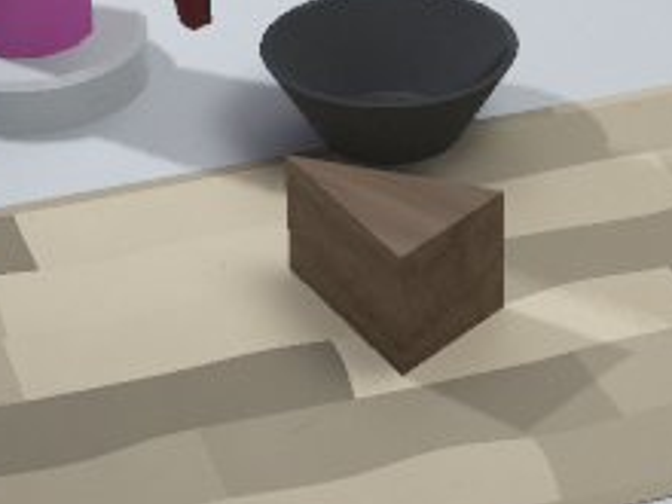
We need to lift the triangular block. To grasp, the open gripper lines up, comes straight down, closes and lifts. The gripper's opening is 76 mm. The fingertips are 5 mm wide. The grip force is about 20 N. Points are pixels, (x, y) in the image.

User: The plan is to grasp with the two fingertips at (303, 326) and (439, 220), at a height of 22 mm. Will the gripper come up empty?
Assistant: No
